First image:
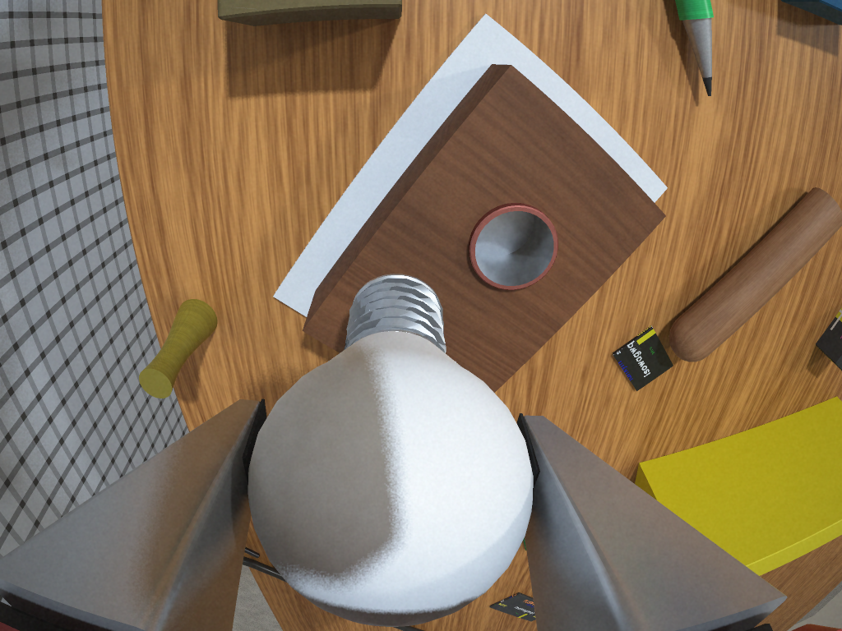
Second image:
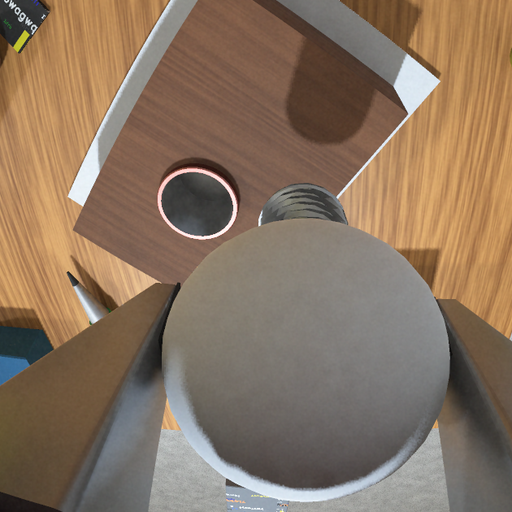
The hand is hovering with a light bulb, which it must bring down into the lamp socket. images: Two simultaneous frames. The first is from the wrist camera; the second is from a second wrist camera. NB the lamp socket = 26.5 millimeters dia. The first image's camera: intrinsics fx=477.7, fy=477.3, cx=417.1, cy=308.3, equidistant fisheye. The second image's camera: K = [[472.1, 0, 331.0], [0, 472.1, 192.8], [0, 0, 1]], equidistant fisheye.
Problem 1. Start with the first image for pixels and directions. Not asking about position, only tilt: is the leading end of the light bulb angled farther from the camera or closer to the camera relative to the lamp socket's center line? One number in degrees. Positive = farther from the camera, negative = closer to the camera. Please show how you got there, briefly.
Leading end at (396, 310)
50 mm back along its center line: (391, 454)
If it were straight, that would be at (396, 438)
The difference has a component of 16.9 px farther from the camera
At about 3.66 px/mm, that's 16.9 / 3.66 = 4.6 mm
Its tail end leans asin(4.6 / 50) = 5° that way, so its leading end points closer to the camera
So: -5
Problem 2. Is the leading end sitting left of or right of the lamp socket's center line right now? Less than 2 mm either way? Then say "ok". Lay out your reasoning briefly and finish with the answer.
Leading end at (396, 310), lamp socket at (515, 249)
Gap along the axis ≈ 24.3 mm
Pushed straight in, it lands at (396, 273)
Its miss has a component of 121.2 px left
Scale that way ≈ 3.09 px/mm
Offset = 121.2 / 3.09 = 39.2 mm
So: left
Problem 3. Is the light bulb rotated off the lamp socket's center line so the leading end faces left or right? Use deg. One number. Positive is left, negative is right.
-3
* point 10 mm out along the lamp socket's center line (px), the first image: (522, 262)
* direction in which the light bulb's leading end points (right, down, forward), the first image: [-0.01, -0.58, 0.82]
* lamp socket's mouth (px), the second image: (196, 205)
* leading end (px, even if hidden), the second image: (303, 221)
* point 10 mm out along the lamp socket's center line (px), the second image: (190, 220)
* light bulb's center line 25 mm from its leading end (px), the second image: (303, 267)
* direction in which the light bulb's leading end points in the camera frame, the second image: [-0.06, -0.40, 0.92]
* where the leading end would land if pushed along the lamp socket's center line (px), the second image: (304, 182)
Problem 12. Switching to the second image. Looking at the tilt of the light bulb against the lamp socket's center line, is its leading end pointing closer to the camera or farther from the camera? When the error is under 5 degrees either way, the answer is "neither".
farther
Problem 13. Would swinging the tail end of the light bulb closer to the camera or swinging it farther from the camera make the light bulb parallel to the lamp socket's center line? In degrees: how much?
6 degrees farther
